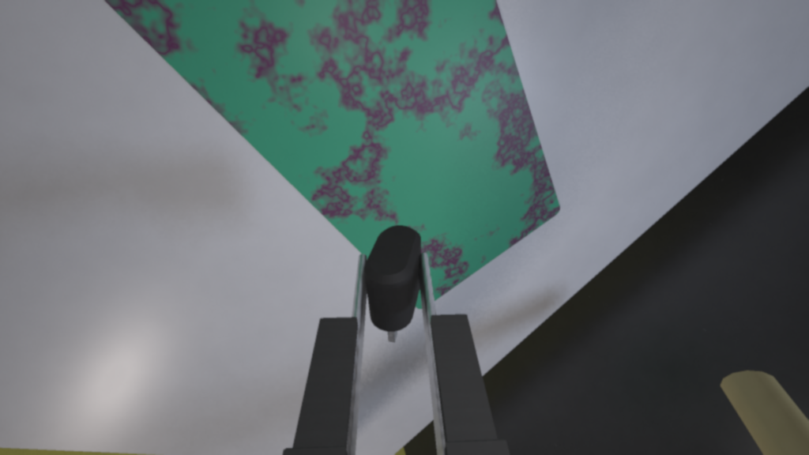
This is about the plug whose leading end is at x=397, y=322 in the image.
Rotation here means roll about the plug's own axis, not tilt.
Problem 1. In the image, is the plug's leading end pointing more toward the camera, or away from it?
Away

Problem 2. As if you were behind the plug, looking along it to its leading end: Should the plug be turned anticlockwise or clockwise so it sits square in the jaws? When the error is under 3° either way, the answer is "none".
Anticlockwise
